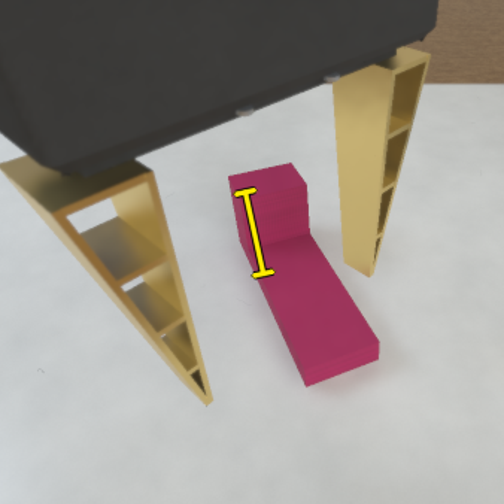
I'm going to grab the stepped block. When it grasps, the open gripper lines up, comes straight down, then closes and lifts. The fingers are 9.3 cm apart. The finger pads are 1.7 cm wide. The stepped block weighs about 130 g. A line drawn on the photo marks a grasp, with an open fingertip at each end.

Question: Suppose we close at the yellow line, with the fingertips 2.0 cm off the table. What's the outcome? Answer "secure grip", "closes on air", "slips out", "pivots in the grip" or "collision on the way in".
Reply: secure grip
